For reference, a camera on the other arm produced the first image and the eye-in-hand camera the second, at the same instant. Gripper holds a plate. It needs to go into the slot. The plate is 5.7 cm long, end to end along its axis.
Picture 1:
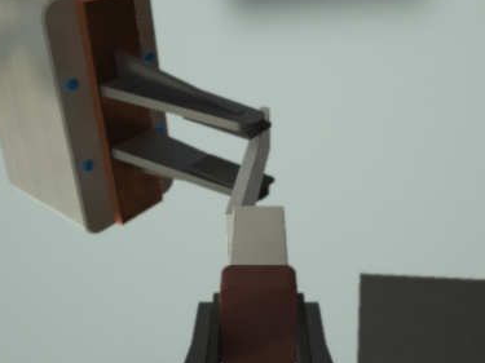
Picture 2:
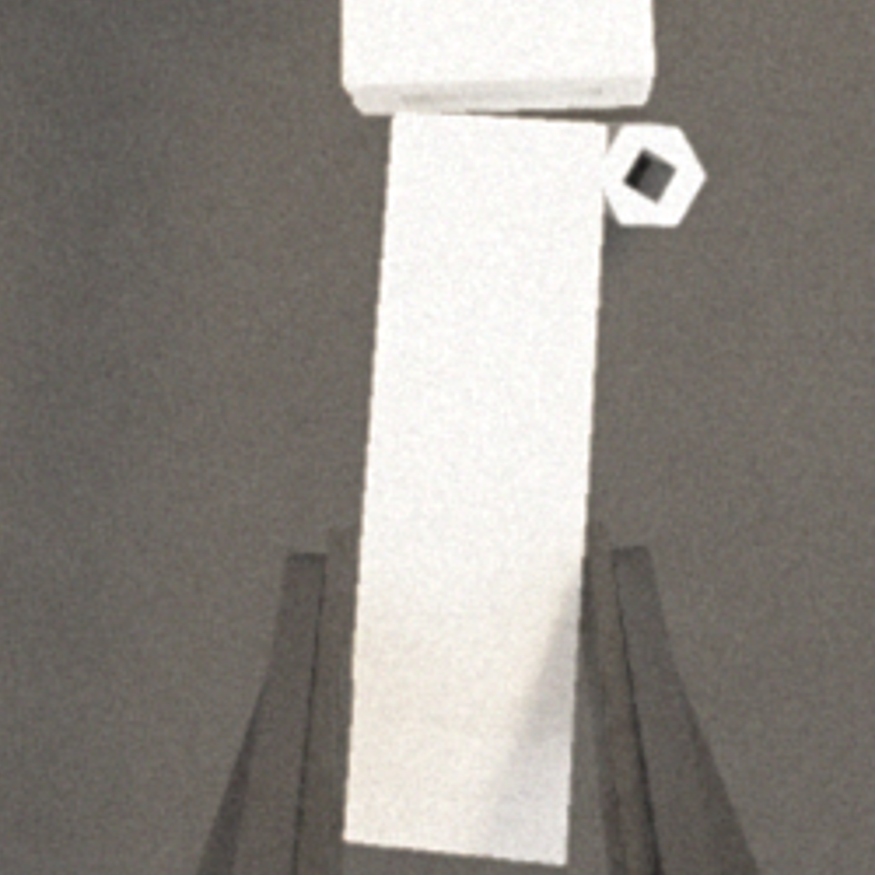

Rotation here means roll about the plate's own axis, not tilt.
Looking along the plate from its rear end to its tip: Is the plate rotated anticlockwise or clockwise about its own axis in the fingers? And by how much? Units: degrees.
anticlockwise, 4 degrees

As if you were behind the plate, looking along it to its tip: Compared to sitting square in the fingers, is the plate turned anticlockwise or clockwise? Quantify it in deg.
anticlockwise, 4 degrees

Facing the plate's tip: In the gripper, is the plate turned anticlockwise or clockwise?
clockwise

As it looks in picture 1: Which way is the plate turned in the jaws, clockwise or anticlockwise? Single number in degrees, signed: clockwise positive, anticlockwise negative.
4
